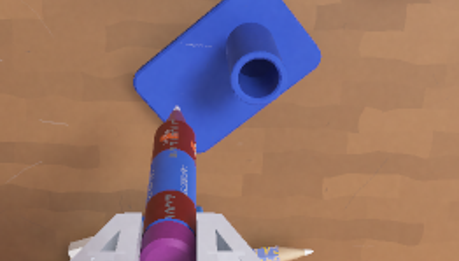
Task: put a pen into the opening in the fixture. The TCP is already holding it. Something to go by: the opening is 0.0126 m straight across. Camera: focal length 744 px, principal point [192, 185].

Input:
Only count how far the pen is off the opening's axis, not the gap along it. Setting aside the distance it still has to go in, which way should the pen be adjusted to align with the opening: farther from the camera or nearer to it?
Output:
Nearer

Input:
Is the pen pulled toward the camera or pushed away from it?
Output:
pushed
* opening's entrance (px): [258, 79]
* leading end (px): [176, 107]
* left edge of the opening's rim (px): [238, 81]
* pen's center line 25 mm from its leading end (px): [174, 140]
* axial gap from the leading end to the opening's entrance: 15 mm
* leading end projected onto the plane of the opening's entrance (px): [177, 91]
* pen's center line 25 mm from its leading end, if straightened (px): [174, 140]
